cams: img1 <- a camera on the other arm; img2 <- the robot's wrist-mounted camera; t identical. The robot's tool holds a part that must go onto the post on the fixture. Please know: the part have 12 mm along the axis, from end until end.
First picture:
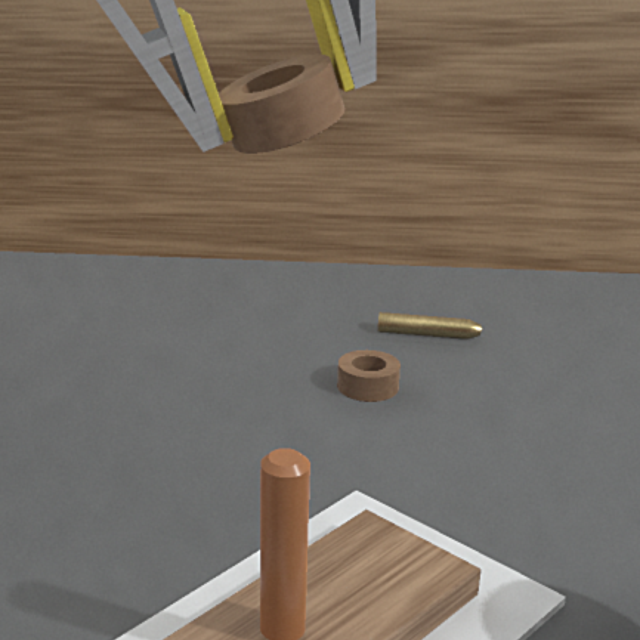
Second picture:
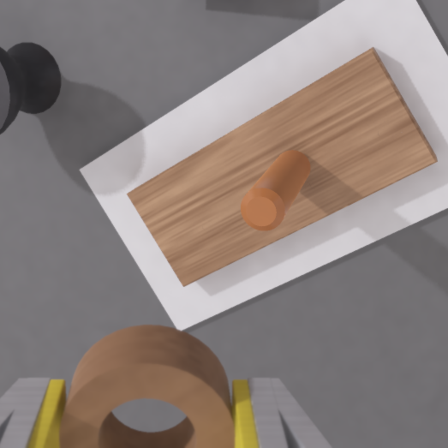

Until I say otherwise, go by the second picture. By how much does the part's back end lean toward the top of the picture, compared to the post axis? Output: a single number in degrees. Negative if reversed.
-1.2
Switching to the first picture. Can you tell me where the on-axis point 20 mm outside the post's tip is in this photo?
(286, 387)
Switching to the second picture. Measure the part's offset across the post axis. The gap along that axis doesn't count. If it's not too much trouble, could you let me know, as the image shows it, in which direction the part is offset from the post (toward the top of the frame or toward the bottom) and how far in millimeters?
Toward the bottom of the frame, 7 mm
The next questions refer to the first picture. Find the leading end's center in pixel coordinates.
(288, 128)
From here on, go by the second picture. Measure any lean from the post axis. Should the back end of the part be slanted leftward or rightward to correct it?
It should be slanted leftward.
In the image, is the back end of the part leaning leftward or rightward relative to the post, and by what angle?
Rightward, 18.6°
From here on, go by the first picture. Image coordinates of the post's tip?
(285, 457)
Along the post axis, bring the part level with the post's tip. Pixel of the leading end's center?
(283, 441)
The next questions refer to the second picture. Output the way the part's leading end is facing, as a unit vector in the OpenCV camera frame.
[0.00, -0.29, 0.96]
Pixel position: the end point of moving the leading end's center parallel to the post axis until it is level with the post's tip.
(255, 236)
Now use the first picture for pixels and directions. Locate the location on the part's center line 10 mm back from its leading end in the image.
(275, 85)
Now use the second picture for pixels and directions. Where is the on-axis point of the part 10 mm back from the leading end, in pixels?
(147, 434)
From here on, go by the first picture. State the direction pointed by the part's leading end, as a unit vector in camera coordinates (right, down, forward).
[0.34, 0.82, 0.45]
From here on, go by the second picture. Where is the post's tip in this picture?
(261, 211)
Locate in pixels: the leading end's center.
(150, 394)
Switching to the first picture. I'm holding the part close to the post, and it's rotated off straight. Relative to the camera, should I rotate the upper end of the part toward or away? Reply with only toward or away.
away
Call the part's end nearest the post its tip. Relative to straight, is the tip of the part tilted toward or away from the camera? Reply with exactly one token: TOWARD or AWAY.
AWAY
